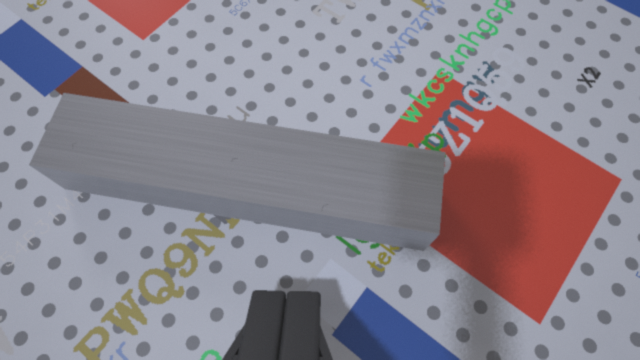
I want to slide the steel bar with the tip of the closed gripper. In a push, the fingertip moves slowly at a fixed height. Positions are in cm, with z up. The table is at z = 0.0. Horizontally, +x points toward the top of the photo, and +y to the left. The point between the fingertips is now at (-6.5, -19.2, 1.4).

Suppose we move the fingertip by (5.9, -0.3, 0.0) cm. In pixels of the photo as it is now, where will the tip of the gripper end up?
(301, 125)

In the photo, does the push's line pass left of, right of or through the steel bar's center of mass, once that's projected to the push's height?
Right of it

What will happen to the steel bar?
It slides, and turns counterclockwise by about 30° (seen from above).
